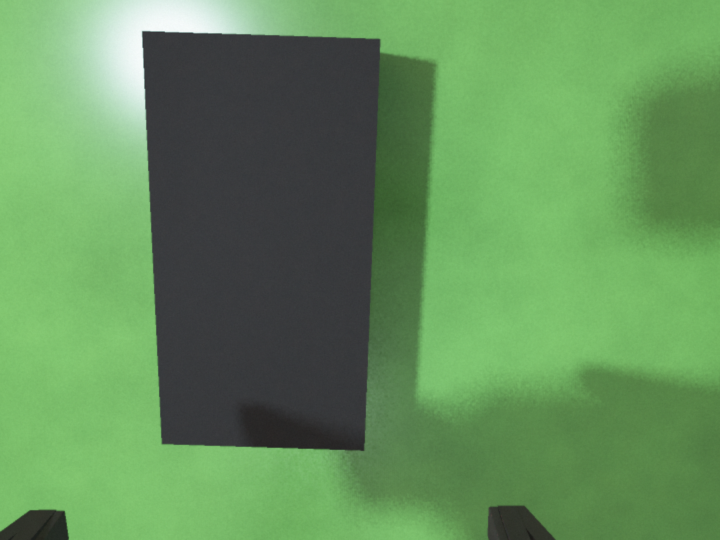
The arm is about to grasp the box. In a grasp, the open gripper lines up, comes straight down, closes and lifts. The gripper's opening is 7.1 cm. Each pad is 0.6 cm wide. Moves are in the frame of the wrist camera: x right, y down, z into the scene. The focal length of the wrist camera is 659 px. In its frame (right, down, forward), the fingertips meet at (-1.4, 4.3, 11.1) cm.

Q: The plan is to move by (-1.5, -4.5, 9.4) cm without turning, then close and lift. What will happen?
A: It's held firmly, and lifts cleanly.
